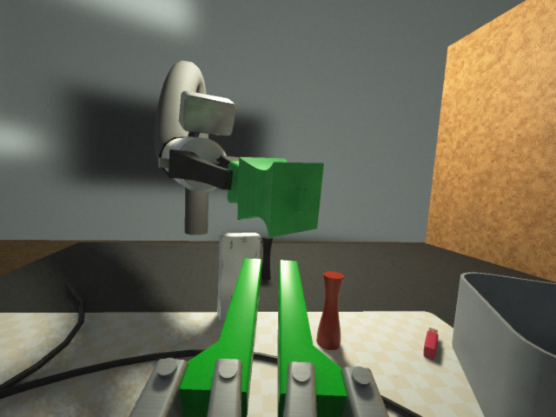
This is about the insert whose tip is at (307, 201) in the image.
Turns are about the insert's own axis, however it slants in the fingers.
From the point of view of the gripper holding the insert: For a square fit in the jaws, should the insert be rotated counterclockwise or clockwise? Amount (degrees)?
5 deg counterclockwise

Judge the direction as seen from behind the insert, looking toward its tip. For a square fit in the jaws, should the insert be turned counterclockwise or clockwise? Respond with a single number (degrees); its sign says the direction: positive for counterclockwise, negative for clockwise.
+5

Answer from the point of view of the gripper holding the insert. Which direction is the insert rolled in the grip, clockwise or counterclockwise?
Clockwise

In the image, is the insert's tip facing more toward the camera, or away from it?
Toward

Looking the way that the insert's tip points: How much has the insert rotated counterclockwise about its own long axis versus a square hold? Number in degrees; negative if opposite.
-5
